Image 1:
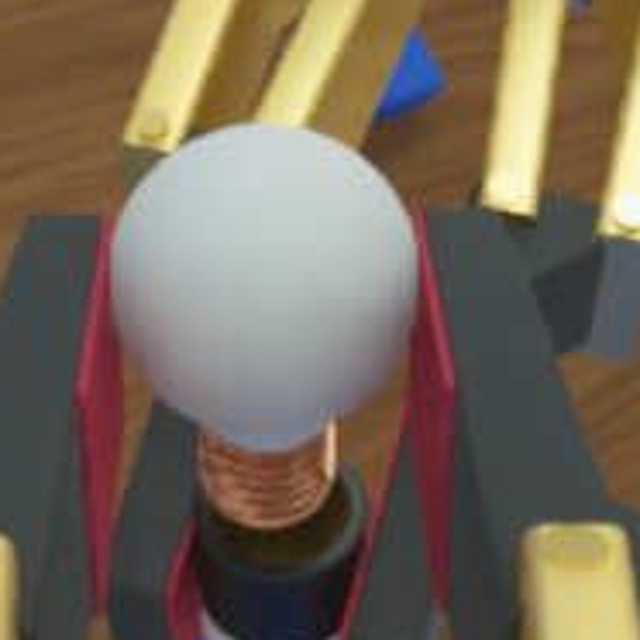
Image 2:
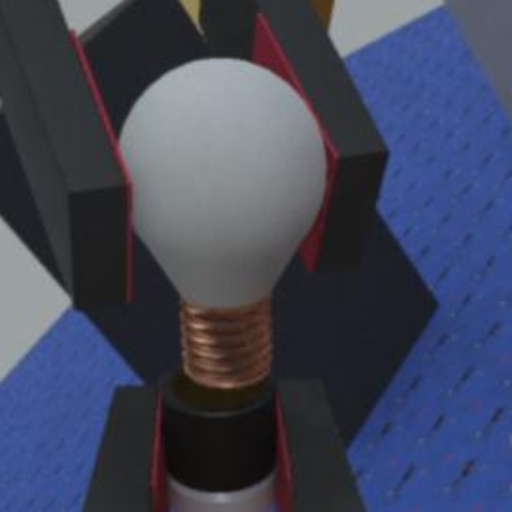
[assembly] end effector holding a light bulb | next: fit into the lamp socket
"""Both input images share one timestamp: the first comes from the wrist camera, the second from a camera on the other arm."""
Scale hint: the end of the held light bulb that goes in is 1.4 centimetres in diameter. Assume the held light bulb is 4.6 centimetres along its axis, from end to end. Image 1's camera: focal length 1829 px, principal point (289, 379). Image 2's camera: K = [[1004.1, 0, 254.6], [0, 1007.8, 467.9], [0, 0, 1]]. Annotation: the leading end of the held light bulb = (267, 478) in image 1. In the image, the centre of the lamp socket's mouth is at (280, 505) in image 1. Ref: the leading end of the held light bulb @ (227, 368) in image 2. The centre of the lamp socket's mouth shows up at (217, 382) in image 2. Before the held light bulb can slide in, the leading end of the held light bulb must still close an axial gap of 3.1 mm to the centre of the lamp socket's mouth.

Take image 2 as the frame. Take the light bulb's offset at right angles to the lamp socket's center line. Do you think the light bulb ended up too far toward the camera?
Yes
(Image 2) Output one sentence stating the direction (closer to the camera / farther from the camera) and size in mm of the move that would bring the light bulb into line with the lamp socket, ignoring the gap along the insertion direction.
Move it 1 mm farther from the camera.
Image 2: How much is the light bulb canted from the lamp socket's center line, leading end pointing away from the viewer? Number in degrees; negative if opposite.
0
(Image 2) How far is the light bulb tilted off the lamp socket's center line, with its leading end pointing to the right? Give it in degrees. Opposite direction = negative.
0
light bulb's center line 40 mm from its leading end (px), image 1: (263, 215)
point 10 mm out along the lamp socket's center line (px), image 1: (279, 449)
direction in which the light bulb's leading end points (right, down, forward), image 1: [0.00, 0.63, 0.78]
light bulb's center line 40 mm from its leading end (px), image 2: (219, 107)
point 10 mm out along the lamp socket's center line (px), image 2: (215, 326)
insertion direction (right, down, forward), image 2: [0.01, 0.81, 0.59]
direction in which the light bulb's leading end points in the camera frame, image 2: [0.01, 0.81, 0.59]
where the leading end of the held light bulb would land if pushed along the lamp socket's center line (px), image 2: (228, 385)
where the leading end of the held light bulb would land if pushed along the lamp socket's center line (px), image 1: (267, 494)
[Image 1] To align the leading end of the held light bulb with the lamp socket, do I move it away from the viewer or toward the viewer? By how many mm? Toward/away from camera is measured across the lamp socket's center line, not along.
toward, 1 mm
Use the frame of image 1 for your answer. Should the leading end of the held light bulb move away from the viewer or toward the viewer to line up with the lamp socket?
toward
